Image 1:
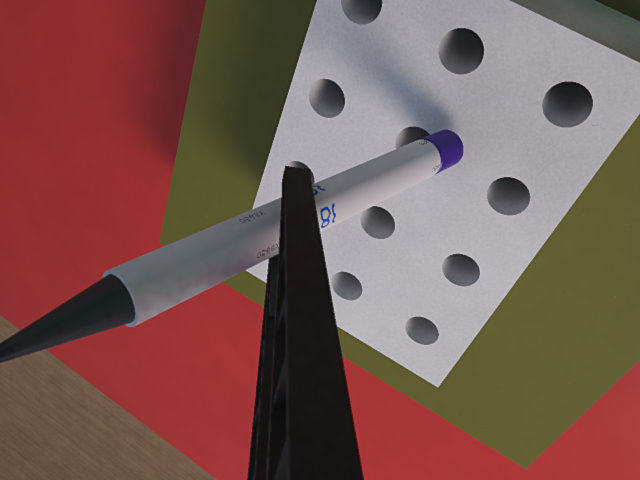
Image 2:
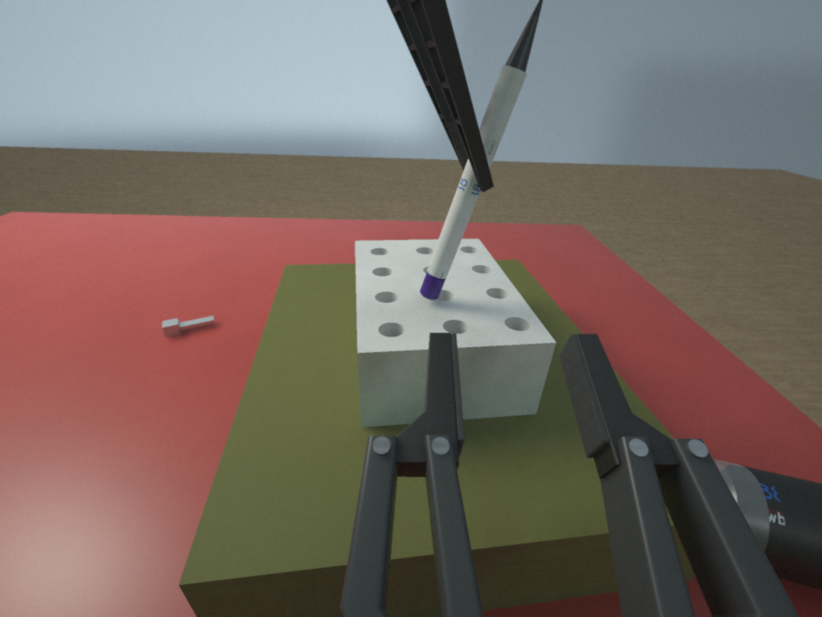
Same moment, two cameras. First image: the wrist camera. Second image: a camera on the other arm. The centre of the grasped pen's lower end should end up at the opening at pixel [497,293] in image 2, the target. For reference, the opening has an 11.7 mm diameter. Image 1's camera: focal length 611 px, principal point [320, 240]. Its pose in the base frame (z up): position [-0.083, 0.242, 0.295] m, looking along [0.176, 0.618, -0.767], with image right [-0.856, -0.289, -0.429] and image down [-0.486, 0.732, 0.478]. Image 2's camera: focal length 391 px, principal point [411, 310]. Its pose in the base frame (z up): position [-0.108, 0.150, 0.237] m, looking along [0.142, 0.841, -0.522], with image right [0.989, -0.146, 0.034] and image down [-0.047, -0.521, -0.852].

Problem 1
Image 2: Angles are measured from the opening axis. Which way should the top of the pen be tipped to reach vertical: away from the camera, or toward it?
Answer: toward
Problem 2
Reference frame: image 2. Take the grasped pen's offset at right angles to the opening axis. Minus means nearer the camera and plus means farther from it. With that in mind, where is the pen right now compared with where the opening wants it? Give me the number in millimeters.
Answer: -17.4 mm
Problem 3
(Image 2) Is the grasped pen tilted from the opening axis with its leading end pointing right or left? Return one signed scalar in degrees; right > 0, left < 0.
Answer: -15
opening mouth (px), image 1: [326, 98]
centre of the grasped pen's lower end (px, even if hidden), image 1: [449, 147]
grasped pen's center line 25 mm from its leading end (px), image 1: [395, 171]
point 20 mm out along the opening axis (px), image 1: [295, 121]
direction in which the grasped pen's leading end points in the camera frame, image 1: [0.66, -0.34, 0.66]
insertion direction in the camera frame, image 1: [0.43, -0.48, 0.77]
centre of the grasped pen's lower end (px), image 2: [428, 295]
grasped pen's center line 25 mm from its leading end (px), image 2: [446, 249]
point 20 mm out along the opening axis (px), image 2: [503, 258]
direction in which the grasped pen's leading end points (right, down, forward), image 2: [-0.31, 0.85, 0.43]
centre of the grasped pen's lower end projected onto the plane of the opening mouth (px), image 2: [428, 301]
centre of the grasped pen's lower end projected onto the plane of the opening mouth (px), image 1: [452, 142]
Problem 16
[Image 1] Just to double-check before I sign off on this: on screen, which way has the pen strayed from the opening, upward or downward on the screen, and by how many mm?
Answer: Downward, 6.8 mm
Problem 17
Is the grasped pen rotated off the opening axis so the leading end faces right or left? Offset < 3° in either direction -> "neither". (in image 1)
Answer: right
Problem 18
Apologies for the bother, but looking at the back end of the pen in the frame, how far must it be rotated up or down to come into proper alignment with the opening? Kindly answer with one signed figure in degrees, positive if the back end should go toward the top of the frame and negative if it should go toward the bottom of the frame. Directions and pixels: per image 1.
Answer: -3°
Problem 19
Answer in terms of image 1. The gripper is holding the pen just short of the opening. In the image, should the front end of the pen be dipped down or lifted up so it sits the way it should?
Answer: up
